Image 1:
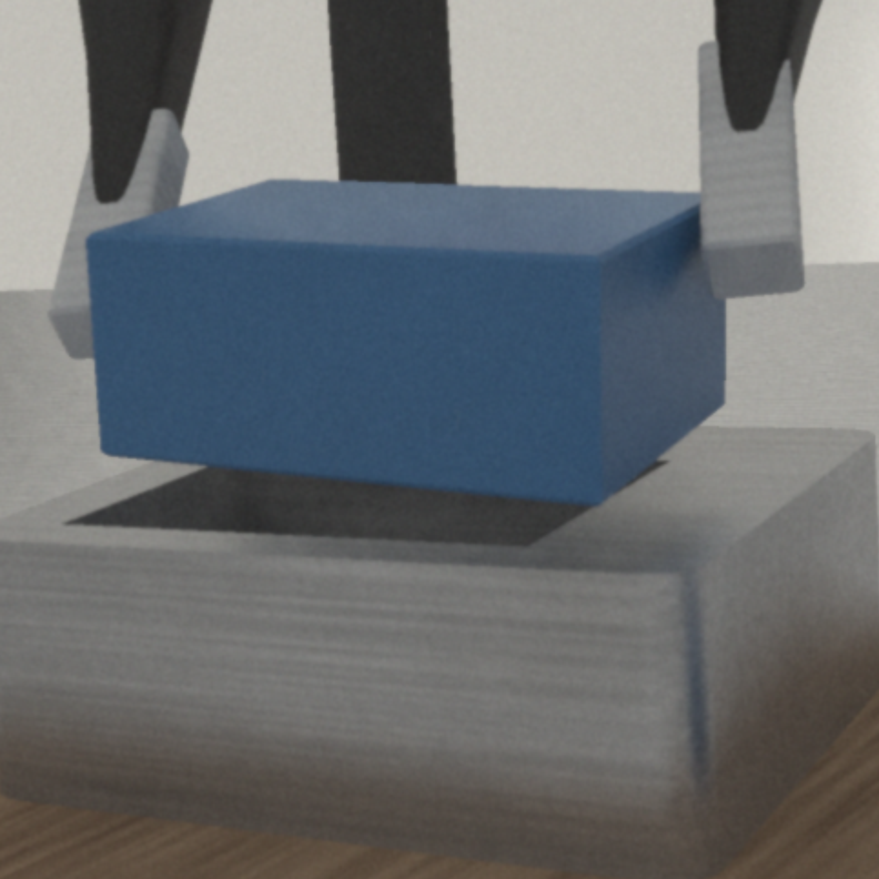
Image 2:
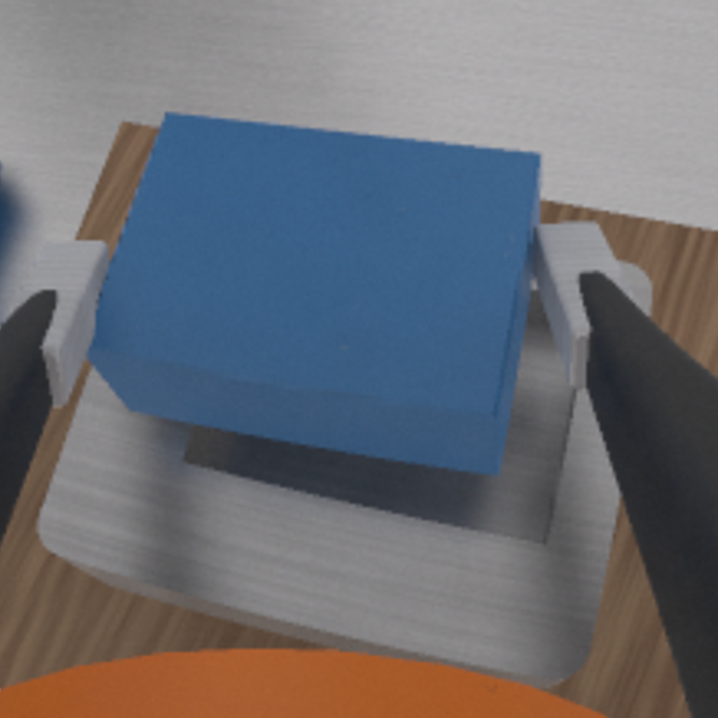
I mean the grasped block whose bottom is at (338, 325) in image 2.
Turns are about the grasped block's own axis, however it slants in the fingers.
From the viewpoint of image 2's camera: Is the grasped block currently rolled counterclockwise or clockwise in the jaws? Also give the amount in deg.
clockwise, 14 degrees
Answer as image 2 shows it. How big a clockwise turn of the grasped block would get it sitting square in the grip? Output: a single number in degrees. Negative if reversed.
-14
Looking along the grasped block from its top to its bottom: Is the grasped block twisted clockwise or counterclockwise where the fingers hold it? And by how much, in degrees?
clockwise, 14 degrees
